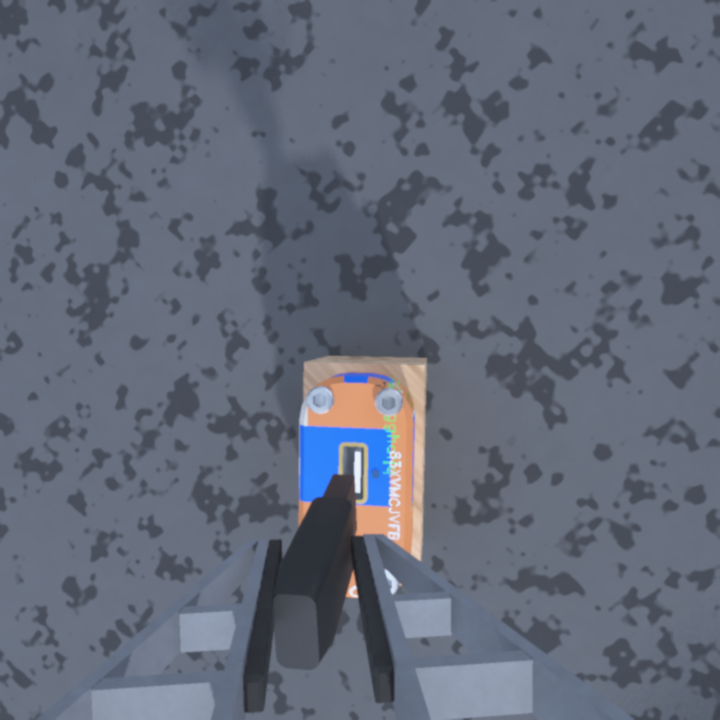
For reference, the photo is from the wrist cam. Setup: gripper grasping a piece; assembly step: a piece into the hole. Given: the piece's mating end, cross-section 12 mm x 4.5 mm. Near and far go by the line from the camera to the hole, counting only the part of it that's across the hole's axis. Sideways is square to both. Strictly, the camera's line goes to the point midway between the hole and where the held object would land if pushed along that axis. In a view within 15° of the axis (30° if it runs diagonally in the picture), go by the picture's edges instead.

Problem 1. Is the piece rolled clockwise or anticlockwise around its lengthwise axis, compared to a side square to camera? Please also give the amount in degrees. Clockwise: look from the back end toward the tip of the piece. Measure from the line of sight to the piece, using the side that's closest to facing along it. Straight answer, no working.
21° anticlockwise

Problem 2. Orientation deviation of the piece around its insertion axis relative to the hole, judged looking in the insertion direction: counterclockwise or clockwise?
counterclockwise

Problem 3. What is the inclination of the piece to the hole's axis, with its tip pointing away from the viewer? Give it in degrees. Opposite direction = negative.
-8
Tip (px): (345,502)
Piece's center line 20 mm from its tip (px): (323,557)
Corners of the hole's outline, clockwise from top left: (342,445), (364,446), (363,500), (342,498)
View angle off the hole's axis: 17°
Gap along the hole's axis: 18 mm
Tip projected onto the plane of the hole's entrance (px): (357,477)
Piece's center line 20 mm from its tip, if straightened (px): (325,540)
